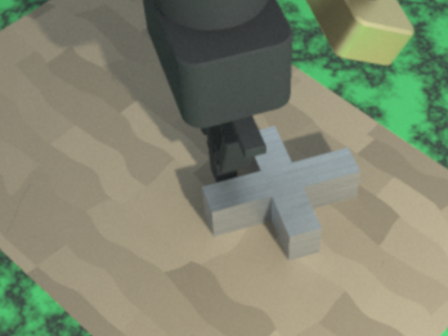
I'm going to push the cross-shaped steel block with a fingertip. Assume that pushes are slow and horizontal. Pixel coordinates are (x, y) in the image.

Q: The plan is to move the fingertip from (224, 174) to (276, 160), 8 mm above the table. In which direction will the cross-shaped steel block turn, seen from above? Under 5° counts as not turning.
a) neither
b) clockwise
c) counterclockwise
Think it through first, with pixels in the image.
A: In the image, it goes mostly right.
The center of mass is at (281, 191). Projected to the push's height, it's at (281, 196).
The push's line passes above the center of mass.
Pushing right, above the center of mass, turns it clockwise.
Answer: b
